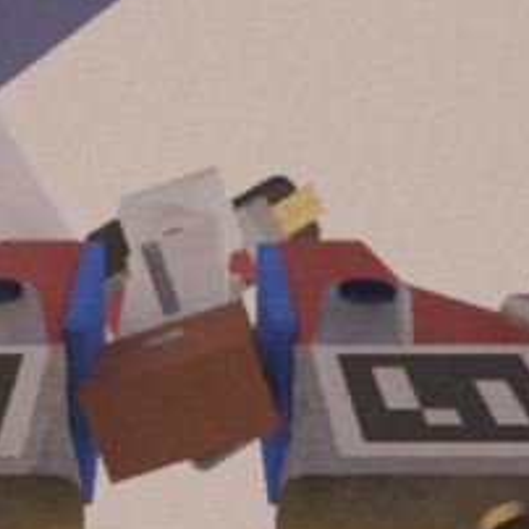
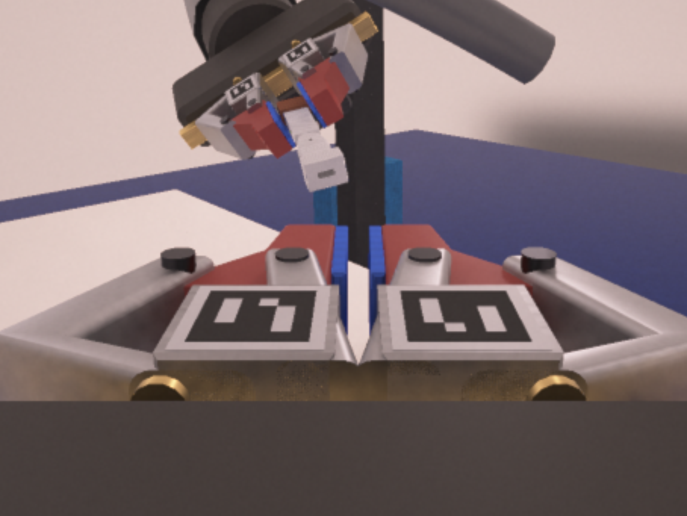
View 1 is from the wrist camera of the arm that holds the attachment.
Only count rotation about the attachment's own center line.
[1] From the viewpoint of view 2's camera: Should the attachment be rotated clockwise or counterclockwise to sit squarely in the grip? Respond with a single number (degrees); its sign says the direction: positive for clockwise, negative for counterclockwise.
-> -19
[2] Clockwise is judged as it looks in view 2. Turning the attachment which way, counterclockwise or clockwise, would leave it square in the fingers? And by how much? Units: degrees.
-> Counterclockwise, 19°
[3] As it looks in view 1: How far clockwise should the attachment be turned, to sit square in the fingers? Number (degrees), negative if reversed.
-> 19
